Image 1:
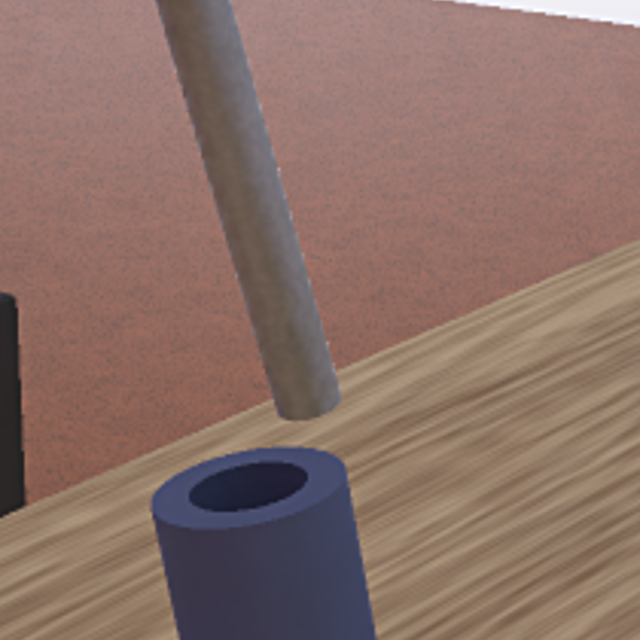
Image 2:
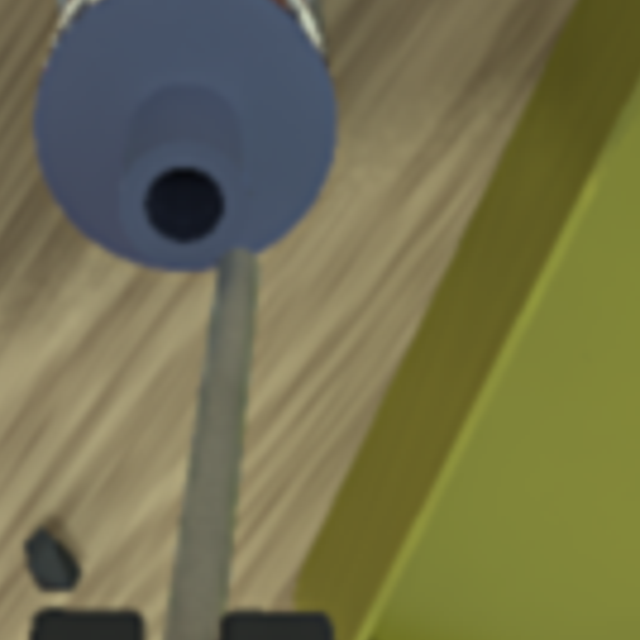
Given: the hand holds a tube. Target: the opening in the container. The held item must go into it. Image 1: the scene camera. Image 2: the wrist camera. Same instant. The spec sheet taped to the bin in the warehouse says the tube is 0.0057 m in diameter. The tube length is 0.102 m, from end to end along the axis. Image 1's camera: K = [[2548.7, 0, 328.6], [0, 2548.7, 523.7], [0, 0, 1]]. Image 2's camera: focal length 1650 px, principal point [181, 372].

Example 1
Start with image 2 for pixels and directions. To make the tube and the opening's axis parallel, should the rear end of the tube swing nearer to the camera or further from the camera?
Nearer
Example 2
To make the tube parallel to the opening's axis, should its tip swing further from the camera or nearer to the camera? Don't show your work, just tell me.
Further
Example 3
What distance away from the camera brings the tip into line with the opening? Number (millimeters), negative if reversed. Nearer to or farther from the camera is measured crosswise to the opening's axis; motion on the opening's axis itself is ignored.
-5.9
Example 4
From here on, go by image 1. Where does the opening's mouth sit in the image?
[248, 486]
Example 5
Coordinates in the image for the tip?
[309, 404]
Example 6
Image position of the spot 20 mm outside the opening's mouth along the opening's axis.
[205, 271]
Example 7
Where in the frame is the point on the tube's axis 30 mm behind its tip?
[214, 75]
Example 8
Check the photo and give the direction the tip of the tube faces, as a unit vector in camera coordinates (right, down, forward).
[0.25, 0.84, 0.48]
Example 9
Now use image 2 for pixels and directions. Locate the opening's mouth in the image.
[184, 205]
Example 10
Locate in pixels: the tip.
[239, 268]
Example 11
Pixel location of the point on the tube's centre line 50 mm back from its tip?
[212, 486]
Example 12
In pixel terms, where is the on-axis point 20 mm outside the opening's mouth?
[183, 256]
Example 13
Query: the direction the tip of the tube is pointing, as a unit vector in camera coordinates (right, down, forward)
[0.09, -0.51, 0.86]
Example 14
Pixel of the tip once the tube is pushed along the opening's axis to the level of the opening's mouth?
[237, 245]
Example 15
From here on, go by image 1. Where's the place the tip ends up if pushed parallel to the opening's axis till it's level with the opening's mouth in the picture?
[327, 499]
